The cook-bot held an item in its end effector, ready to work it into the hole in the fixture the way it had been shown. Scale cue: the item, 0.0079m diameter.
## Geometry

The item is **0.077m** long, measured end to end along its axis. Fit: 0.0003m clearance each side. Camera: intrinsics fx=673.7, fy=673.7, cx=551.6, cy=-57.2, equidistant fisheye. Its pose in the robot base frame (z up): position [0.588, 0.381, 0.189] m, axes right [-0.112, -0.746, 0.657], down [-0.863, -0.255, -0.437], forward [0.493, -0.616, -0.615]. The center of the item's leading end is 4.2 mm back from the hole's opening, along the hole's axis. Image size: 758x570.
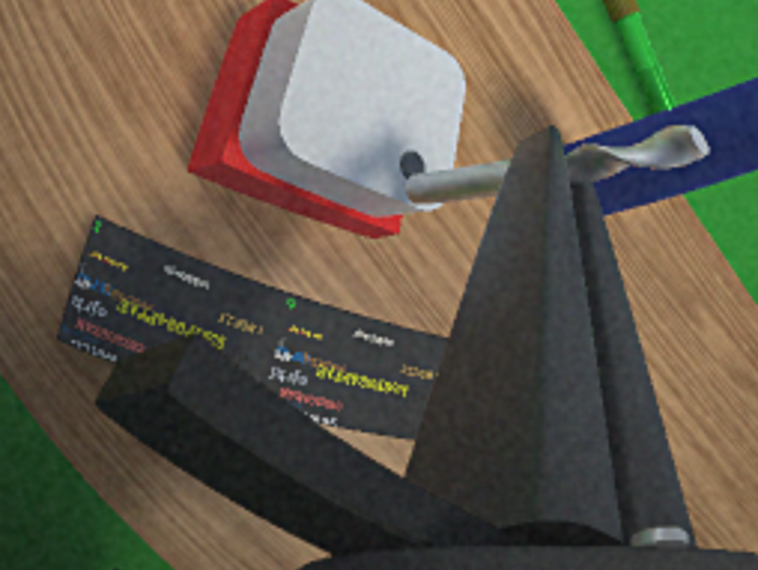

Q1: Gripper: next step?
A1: Tilt the item's rear end 2 deg up in the image and 3 deg closer to the camera, pivoting on its leading end. Shift the item 6.2 mm up in the image and 4.4 mm farther from the camera. Then guide it straight in.

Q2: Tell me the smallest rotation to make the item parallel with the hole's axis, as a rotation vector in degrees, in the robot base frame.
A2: [-3, 1, 0]

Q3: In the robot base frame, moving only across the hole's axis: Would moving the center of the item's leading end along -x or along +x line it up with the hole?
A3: +x

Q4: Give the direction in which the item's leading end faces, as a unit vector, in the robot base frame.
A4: [0.06, 0.20, -0.98]

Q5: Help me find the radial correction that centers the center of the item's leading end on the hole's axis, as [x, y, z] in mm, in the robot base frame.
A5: [7.1, -2.8, -0.1]

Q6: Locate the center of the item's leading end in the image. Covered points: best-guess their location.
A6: (415, 190)

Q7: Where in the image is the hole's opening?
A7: (412, 166)

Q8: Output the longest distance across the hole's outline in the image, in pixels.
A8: 32 px

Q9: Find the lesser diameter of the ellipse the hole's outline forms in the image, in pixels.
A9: 24 px

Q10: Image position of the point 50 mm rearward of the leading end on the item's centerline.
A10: (581, 164)

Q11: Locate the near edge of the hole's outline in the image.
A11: (400, 168)

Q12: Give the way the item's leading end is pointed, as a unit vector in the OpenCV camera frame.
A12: [-0.80, 0.32, 0.51]

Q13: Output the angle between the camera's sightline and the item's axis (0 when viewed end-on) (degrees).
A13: 43 deg

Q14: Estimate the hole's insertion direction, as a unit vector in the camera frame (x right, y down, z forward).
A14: [-0.76, 0.36, 0.54]

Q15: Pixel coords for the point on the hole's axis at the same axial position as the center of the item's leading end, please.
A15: (423, 163)

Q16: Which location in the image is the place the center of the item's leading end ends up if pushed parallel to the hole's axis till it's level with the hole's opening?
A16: (404, 191)
